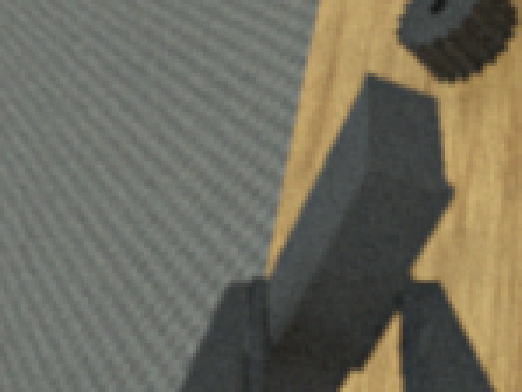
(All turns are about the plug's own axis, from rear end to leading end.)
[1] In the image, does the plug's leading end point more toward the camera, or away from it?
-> Away
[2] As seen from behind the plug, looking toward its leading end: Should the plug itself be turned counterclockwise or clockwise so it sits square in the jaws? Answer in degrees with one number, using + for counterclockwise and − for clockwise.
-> 23
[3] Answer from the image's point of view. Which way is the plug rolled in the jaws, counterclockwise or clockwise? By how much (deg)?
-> Clockwise, 23°
